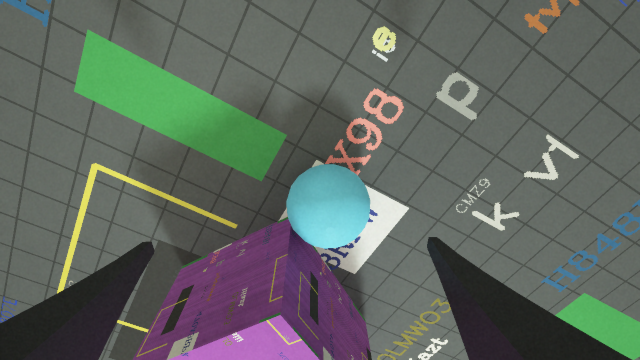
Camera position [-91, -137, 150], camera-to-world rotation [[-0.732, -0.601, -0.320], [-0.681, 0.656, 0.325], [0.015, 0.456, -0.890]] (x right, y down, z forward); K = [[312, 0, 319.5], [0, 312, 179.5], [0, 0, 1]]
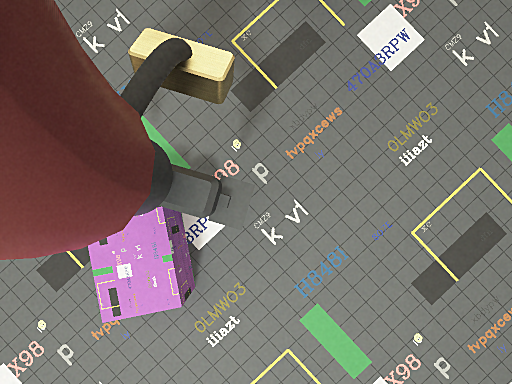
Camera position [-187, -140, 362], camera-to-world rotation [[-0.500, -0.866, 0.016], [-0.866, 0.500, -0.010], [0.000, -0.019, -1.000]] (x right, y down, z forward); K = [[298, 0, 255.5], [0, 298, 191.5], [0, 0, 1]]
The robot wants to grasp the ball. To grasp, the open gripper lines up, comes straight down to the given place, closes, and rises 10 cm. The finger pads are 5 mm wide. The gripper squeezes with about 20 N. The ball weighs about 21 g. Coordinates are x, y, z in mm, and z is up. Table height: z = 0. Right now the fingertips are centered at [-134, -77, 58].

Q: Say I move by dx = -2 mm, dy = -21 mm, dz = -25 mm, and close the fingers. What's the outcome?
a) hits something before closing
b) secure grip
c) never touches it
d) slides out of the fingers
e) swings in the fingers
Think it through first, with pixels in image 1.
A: Open fingertips: [211, 181] and [451, 177]
Their height above the table: 33 mm
Way in: clear.
Between the pads: nothing. They close 3 mm to the side of it.
Answer: c
